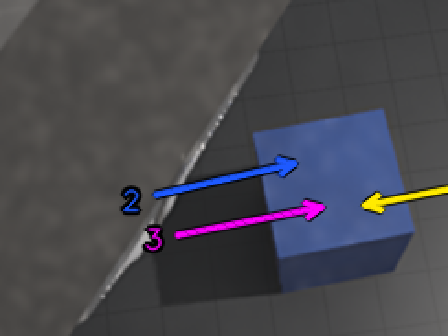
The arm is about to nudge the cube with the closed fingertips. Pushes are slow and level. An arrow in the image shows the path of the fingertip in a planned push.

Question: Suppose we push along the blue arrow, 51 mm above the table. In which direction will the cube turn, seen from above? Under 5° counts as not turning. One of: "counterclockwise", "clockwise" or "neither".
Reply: clockwise
